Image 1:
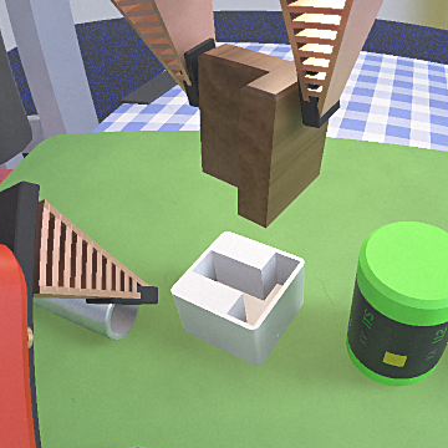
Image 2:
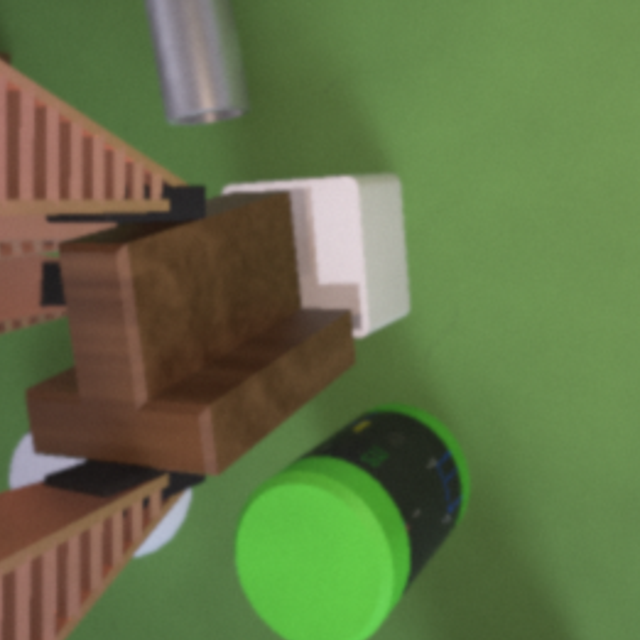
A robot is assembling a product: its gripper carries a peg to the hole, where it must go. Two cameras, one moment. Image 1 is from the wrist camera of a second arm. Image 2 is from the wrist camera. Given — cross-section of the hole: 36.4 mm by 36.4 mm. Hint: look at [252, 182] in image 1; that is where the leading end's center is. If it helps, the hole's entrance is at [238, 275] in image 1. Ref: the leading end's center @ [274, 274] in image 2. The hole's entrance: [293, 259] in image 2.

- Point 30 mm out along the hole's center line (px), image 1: [229, 216]
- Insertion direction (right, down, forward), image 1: [0.00, 0.64, 0.77]
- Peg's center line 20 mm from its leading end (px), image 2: [215, 303]
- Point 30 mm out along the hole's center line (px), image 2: [219, 278]
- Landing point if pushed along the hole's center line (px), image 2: [349, 253]
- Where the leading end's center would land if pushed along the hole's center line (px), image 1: [257, 248]

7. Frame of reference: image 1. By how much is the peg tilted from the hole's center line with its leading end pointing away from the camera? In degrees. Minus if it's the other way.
4

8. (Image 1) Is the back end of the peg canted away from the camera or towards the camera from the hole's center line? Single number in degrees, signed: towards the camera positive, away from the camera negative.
4

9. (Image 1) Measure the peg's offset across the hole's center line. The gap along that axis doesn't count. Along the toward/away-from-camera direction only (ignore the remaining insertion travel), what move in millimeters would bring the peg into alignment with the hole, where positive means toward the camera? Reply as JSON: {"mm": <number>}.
{"mm": 13.8}

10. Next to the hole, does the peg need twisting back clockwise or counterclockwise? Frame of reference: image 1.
counterclockwise

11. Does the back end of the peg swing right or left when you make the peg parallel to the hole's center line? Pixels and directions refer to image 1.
Left

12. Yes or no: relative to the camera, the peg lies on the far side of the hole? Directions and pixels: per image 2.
No
